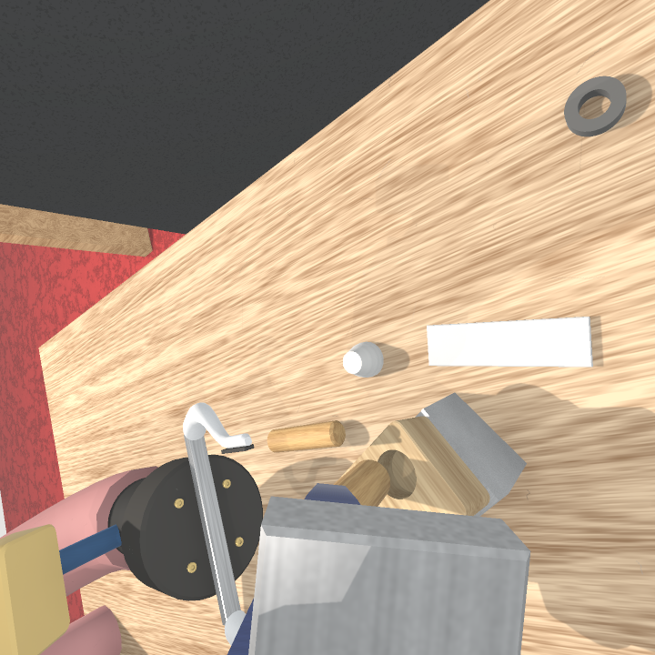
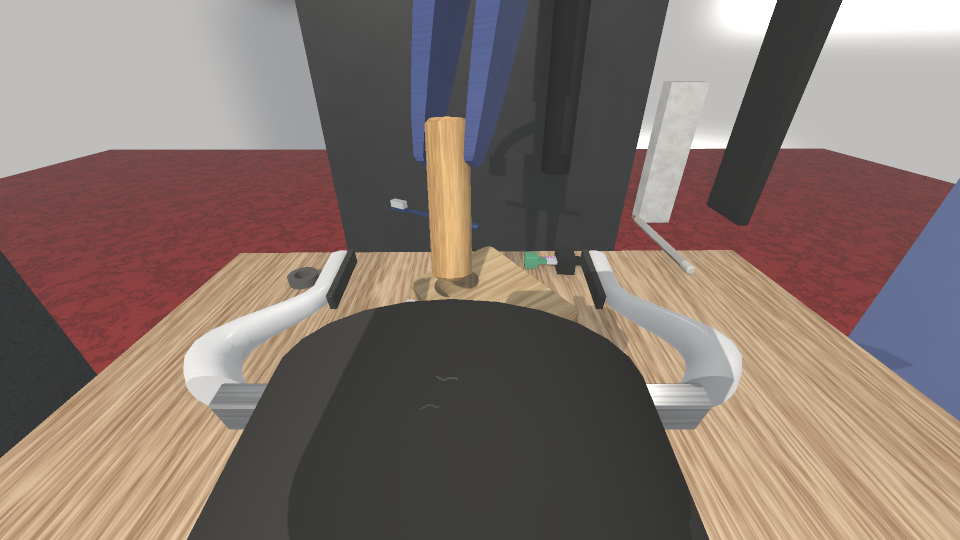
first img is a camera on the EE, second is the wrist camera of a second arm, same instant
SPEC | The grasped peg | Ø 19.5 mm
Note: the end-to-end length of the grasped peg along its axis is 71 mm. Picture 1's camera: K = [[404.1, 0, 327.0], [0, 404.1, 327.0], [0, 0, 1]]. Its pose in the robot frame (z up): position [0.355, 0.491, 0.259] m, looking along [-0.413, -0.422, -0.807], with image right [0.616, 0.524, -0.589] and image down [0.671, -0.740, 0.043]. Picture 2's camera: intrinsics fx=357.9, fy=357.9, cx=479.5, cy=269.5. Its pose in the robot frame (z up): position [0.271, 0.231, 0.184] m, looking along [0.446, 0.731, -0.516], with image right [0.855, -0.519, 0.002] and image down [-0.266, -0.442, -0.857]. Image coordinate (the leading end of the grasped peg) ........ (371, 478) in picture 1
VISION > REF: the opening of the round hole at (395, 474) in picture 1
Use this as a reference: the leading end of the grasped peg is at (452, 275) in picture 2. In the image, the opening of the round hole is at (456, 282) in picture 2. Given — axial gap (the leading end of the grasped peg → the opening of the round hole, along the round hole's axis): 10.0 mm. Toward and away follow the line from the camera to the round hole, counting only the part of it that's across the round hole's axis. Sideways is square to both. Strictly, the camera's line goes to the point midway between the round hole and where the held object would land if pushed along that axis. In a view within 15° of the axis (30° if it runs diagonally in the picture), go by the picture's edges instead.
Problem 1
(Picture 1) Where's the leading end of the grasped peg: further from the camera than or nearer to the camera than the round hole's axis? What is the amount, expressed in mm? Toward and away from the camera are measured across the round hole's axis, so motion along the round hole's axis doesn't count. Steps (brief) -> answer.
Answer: Picture 1: tip at (371, 478), round hole at (395, 474)
Picture 2: tip at (452, 275), round hole at (456, 282)
Let g be the gap along the axis, d the offset away from picture 1's camera, and s the offset downward in picture 1
s ≈ -1.5 mm
In picture 1 it looks 11.6 mm out along the axis: 0.59 g + 0.81 d = 11.6
In picture 2 it looks 3.8 mm out along the axis: 0.8 g - 0.6 d + 0.01 s = 3.8
Solving: g = 10.0 mm, d = 7.0 mm
Answer: 7.0 mm further
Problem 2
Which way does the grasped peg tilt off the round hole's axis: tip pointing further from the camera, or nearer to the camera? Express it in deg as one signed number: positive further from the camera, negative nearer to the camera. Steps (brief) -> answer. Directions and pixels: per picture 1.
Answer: Tip at (371, 478)
20 mm back along its center line: (358, 492)
If it were straight, that would be at (344, 488)
The difference has a component of 9.6 px nearer to the camera
At about 1.66 px/mm, that's 9.6 / 1.66 = 5.8 mm
Its tail end leans asin(5.8 / 20) = 17° that way, so its tip points further from the camera
Answer: +17
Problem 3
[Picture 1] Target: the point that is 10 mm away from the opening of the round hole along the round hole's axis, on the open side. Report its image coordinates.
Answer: (383, 478)
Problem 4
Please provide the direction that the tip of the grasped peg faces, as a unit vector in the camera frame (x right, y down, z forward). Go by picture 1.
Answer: [0.39, 0.04, 0.92]
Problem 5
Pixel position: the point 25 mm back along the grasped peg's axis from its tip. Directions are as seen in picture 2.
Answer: (450, 225)
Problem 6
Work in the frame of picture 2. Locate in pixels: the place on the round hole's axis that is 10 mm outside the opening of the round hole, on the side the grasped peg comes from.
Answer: (453, 267)
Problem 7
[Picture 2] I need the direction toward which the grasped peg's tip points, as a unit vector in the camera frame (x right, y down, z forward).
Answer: [0.01, 0.96, 0.30]
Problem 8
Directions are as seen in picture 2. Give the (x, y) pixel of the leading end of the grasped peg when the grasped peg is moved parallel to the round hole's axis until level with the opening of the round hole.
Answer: (455, 291)
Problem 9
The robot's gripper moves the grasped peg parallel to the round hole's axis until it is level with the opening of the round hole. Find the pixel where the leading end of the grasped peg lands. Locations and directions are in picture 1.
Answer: (383, 474)
